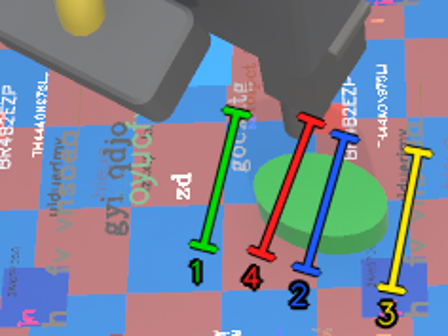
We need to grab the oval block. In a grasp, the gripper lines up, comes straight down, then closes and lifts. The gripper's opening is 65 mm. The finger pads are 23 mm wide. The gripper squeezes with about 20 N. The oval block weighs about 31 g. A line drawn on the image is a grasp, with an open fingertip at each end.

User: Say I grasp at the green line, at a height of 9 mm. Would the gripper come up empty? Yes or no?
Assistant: Yes
